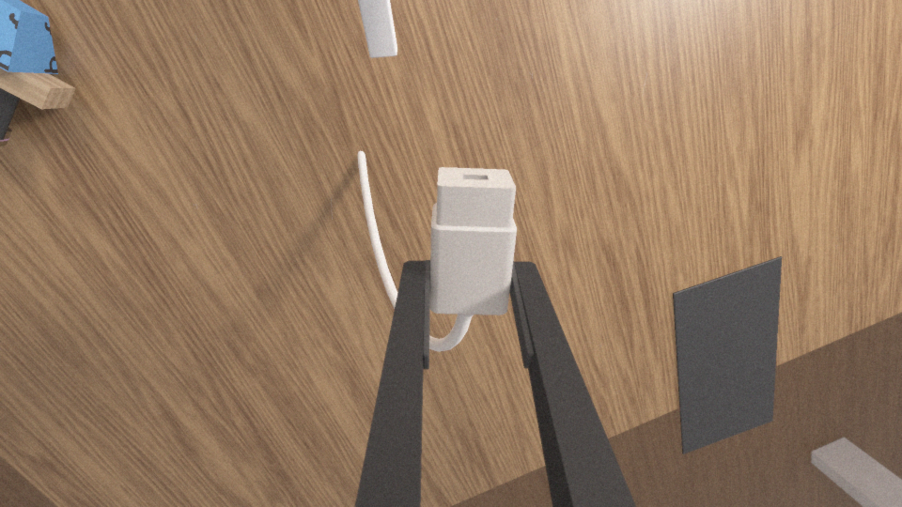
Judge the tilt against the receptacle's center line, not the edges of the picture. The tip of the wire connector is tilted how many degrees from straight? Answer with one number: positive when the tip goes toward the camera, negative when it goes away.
-22°
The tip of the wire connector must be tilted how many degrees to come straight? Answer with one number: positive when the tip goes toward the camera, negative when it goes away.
+22°
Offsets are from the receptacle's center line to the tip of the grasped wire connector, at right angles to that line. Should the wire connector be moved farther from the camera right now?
No
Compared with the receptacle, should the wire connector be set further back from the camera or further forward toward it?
Further forward
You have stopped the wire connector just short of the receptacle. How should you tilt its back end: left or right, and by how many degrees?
Right, 7°
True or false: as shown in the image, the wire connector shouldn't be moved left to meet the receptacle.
True
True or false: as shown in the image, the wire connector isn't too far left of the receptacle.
False
